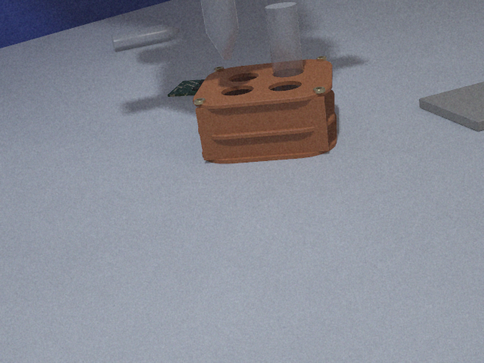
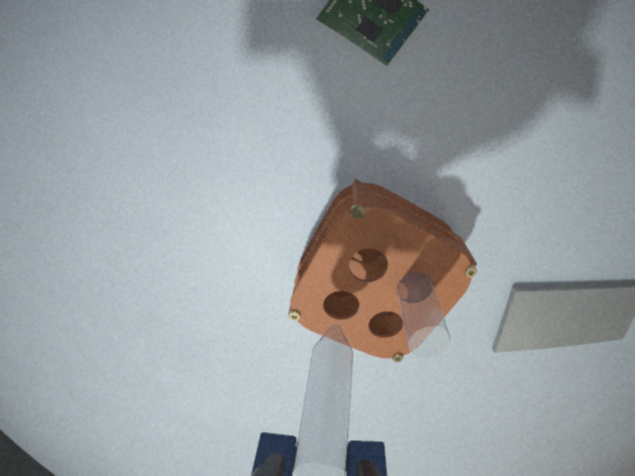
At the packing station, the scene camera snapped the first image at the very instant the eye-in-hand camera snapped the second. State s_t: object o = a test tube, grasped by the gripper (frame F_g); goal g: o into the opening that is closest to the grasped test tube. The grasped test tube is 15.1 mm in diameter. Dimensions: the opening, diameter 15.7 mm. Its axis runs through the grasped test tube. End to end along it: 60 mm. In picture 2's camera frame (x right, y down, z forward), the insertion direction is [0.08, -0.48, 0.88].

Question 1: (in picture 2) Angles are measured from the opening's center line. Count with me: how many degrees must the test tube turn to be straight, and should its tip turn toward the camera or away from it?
4 degrees, away from the camera.
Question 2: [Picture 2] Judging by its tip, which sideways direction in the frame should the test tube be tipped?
Left
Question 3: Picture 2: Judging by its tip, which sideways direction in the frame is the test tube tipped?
Right
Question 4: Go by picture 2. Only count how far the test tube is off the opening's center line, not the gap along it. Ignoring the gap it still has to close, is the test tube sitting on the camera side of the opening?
Yes
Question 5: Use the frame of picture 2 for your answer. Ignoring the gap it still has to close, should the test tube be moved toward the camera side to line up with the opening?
No
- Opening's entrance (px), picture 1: [237, 90]
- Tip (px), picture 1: [227, 58]
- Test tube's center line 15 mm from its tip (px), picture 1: [222, 26]
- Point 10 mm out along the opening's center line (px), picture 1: [234, 69]
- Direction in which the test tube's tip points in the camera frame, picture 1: [0.15, 0.86, 0.48]
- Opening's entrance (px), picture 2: [341, 305]
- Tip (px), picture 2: [335, 327]
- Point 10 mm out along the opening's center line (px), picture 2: [340, 320]
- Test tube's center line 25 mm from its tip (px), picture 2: [329, 378]
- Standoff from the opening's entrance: 15.7 mm
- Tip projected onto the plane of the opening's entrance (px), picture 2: [336, 303]
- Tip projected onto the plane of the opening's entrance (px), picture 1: [232, 90]
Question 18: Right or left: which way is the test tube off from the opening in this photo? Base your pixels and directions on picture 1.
It's off to the left.
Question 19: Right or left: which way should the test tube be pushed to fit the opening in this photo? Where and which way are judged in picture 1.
It should be pushed to the right.
